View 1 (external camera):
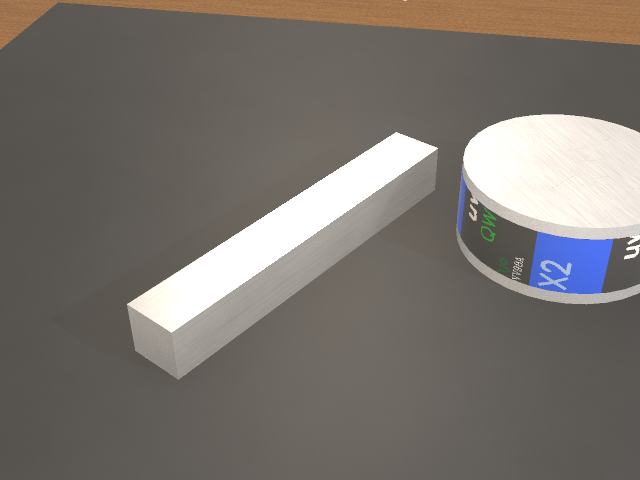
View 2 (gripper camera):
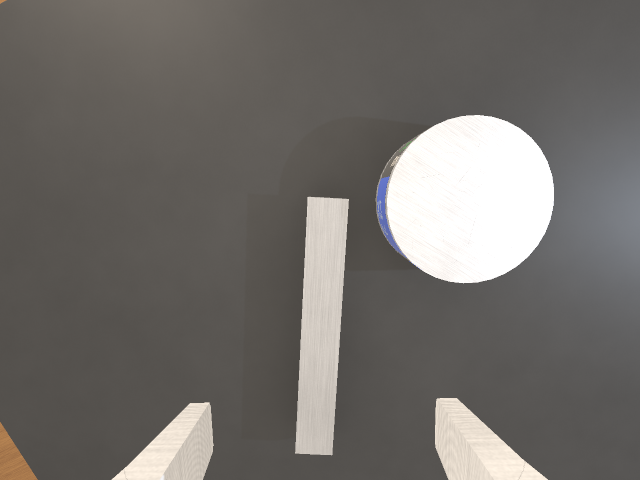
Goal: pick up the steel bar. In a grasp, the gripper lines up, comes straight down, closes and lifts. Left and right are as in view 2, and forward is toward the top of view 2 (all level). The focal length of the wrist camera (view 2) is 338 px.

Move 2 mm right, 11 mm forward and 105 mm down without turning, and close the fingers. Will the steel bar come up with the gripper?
Yes.

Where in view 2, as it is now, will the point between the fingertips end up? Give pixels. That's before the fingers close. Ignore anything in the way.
[325, 290]

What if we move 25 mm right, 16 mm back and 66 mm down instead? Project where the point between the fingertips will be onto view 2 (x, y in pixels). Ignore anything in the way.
[372, 363]

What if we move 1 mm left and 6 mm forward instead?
[321, 403]

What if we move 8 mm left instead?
[297, 423]

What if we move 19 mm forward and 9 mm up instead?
[324, 379]

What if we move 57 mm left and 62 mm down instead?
[202, 337]

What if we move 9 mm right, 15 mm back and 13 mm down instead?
[348, 438]

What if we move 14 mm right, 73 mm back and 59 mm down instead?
[350, 478]
